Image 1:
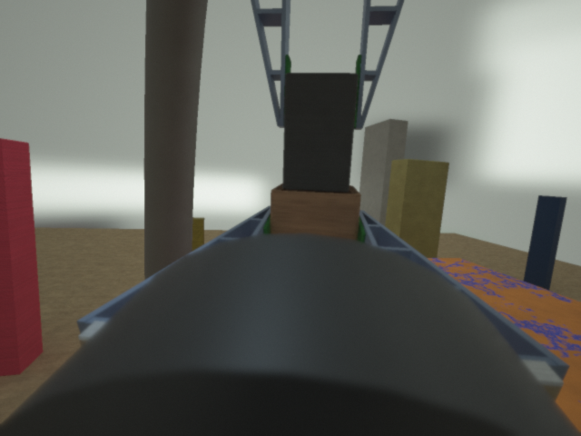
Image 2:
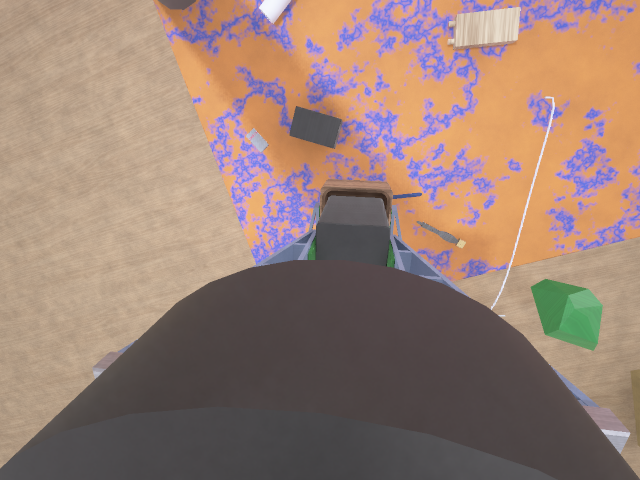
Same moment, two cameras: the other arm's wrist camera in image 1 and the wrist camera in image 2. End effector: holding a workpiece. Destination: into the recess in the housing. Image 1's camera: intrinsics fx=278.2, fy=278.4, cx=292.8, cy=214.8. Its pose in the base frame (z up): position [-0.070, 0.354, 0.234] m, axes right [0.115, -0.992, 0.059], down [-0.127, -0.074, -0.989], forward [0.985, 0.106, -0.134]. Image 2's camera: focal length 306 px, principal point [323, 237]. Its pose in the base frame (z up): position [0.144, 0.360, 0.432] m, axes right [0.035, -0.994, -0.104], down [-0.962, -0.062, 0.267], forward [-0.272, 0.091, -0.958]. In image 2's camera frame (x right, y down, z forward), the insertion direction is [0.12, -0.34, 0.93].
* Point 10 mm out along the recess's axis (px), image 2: [353, 226]
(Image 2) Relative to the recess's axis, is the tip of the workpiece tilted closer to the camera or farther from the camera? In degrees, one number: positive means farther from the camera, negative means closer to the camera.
-1
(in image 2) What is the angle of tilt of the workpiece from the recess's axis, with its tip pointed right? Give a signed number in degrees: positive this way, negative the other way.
0
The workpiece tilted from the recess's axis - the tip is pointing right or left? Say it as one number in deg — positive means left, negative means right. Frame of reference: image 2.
0
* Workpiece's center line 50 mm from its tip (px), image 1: [321, 97]
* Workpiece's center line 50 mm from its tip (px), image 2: [351, 252]
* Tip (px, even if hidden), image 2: [354, 222]
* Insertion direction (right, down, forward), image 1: [-0.03, 0.98, 0.21]
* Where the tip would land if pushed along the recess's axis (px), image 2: [354, 222]
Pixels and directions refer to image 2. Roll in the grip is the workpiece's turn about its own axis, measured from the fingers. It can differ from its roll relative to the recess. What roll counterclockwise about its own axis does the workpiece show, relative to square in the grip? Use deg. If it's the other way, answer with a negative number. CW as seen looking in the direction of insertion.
0
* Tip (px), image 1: [316, 187]
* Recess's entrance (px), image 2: [354, 222]
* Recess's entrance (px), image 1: [316, 187]
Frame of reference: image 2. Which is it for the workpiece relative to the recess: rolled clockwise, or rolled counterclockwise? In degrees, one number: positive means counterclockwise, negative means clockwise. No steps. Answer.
0
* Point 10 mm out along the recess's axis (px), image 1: [317, 170]
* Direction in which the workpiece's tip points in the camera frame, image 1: [-0.03, 0.97, 0.22]
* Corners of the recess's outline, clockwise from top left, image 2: [325, 190], [388, 193], [382, 252], [323, 248]
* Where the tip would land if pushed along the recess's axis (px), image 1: [316, 187]
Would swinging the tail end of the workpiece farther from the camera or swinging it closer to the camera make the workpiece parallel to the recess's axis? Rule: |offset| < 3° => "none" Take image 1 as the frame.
none
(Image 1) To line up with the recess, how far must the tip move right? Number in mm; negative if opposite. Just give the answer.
0.2
